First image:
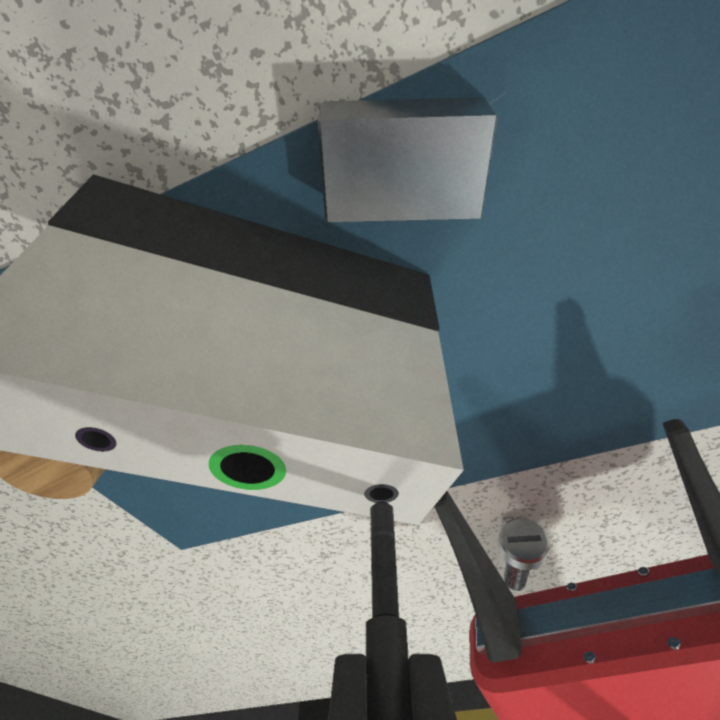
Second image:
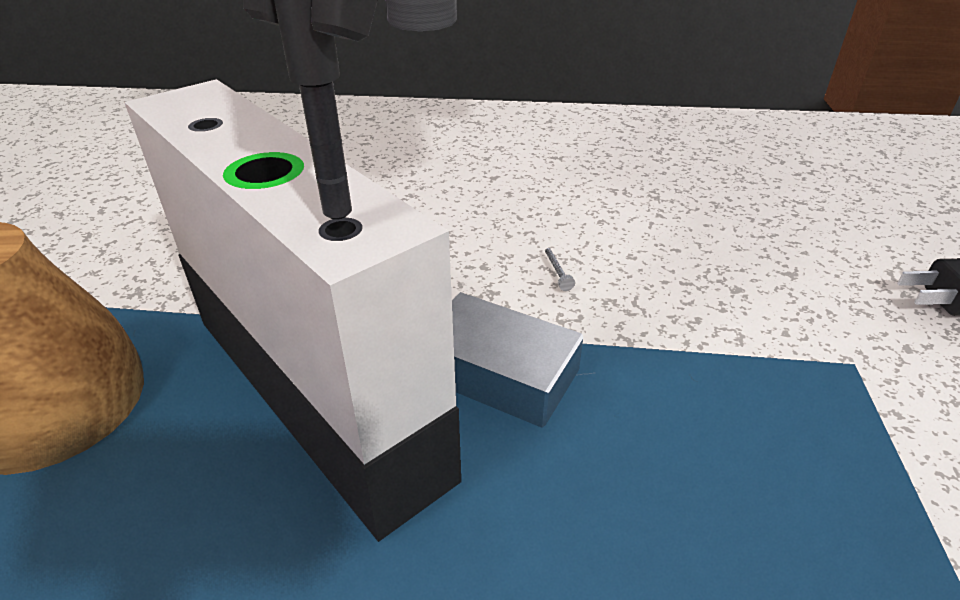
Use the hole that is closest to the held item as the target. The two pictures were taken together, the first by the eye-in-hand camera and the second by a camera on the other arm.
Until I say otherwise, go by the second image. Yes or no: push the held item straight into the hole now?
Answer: Yes. It's lined up and straight, so guide it straight in.

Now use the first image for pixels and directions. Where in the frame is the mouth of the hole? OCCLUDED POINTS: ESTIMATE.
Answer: (381, 493)

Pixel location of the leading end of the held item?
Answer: (381, 505)

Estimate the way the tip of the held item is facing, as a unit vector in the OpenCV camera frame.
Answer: [0.00, -0.68, 0.73]

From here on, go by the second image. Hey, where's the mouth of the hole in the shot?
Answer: (340, 229)

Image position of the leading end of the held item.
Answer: (338, 214)

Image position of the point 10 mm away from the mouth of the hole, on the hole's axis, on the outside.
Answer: (333, 188)

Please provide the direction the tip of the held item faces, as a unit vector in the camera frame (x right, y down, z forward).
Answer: [0.01, 0.78, 0.63]

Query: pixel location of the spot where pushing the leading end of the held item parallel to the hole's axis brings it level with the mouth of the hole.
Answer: (340, 228)

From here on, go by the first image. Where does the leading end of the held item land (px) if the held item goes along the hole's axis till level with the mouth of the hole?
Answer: (381, 493)
